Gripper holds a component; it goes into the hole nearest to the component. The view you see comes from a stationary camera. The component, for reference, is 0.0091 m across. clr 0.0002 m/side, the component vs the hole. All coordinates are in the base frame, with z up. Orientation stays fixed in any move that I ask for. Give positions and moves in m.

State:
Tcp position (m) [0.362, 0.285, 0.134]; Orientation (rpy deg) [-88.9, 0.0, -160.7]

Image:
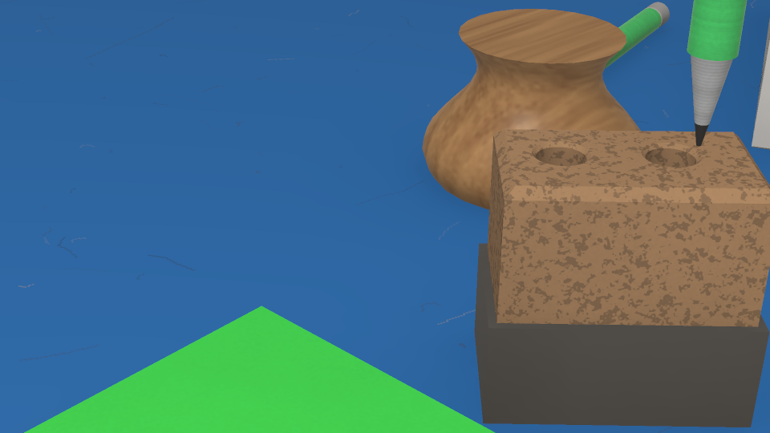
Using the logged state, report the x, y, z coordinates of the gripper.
[0.362, 0.285, 0.134]
